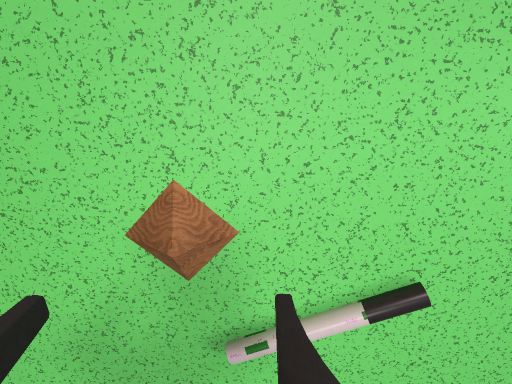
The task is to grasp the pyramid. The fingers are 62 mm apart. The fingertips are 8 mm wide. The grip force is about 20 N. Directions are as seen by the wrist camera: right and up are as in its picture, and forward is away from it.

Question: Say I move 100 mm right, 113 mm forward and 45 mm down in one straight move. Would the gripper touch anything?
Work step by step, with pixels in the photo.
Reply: Path of the gripper's tip: (159, 304) to (377, 315)
Height above the table: 113 mm to 24 mm
Nothing is in the way.
Answer: No.

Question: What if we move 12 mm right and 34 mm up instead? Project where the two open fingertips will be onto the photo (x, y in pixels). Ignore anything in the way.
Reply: (91, 180) and (320, 177)

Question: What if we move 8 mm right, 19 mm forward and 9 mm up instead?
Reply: (107, 259) and (296, 257)

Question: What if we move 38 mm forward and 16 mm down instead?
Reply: (108, 313) and (269, 312)
